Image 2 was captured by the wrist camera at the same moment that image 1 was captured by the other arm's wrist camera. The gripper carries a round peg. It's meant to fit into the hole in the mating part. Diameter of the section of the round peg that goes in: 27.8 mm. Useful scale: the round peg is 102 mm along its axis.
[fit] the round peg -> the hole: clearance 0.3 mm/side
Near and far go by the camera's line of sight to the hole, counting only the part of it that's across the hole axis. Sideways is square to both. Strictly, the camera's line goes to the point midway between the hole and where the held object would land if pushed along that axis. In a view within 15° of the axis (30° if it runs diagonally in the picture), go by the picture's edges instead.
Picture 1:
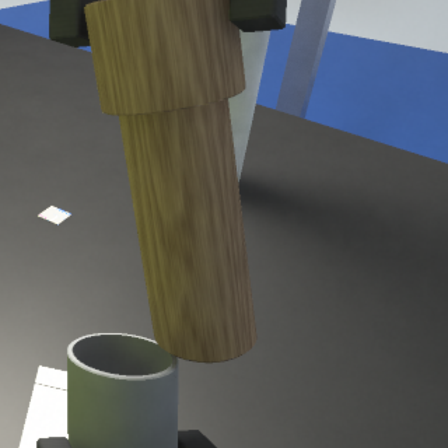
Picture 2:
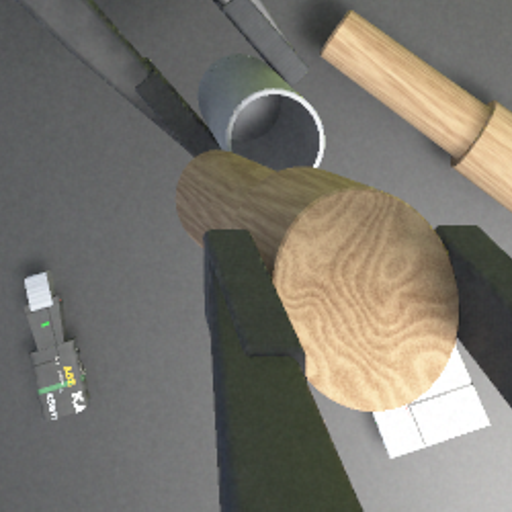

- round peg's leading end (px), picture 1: (204, 338)
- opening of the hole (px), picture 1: (121, 353)
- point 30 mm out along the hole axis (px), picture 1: (121, 253)
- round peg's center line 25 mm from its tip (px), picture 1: (193, 260)
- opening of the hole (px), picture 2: (275, 140)
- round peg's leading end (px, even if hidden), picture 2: (218, 198)
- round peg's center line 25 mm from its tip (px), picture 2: (243, 214)
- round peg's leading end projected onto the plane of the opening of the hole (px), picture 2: (216, 193)
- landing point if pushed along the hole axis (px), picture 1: (203, 350)
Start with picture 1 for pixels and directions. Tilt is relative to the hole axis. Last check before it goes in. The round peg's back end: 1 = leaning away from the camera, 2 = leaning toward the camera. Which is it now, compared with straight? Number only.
2
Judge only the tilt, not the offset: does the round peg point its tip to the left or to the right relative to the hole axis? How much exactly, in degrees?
8° right
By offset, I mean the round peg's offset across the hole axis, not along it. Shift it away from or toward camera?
Toward
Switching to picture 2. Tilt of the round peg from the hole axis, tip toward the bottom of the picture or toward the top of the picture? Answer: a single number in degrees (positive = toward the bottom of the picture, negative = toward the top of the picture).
12
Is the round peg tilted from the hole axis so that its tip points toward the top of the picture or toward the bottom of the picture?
down
